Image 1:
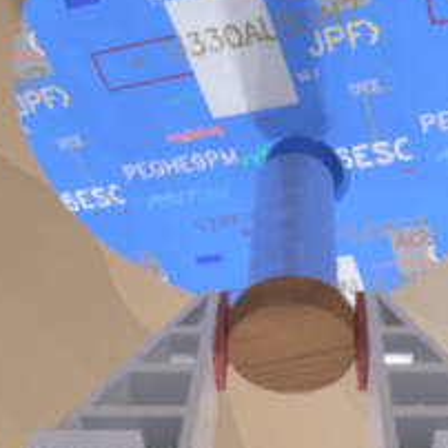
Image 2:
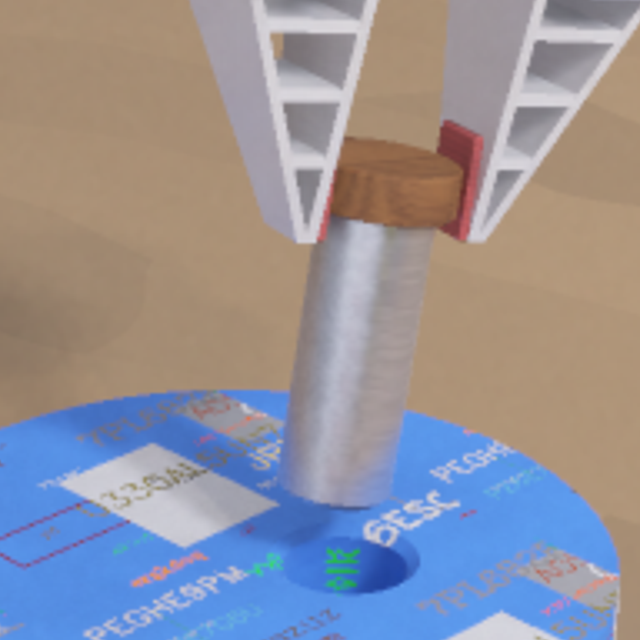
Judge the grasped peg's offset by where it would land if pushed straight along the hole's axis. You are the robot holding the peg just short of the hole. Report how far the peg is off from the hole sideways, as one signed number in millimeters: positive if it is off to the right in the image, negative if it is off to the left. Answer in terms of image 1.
-1.5 mm
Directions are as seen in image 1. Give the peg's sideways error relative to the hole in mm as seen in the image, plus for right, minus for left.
-1.5 mm
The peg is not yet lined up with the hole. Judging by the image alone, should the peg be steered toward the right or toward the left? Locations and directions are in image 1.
Toward the right
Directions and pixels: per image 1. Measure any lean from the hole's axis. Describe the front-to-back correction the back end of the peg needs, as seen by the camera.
Leaning away from the camera
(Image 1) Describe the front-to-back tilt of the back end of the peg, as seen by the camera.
Leaning toward the camera
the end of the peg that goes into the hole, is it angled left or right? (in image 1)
left
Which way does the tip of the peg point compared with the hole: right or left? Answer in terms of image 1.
Left
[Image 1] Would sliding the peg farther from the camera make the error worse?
No
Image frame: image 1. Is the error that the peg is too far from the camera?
No
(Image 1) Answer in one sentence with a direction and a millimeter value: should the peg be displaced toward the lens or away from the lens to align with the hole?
It should be displaced 4.5 mm away from the lens.
